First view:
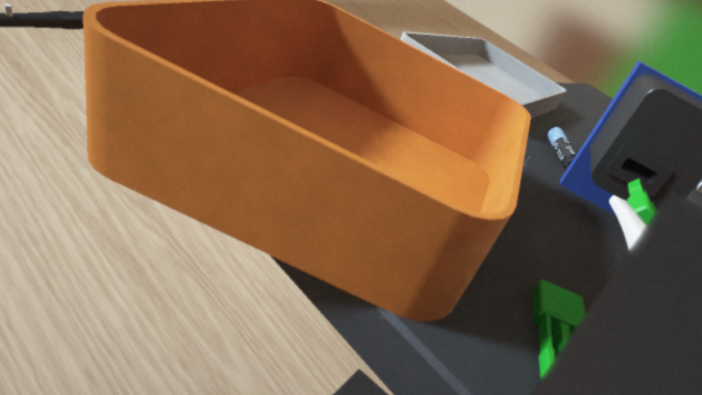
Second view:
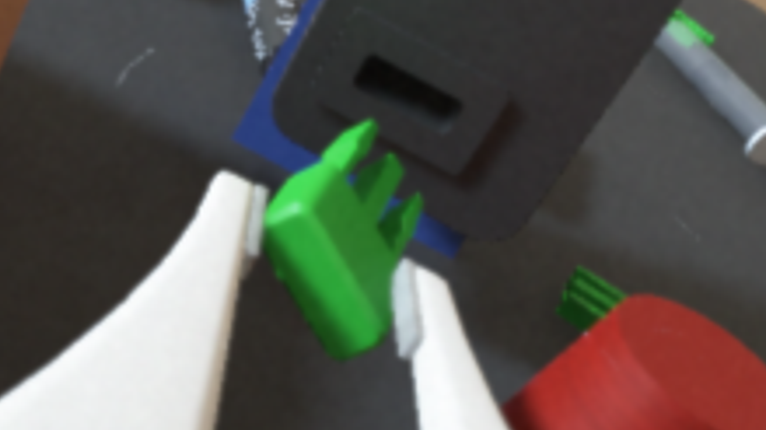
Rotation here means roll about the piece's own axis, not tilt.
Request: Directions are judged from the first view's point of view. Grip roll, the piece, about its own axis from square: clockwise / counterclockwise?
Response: Clockwise
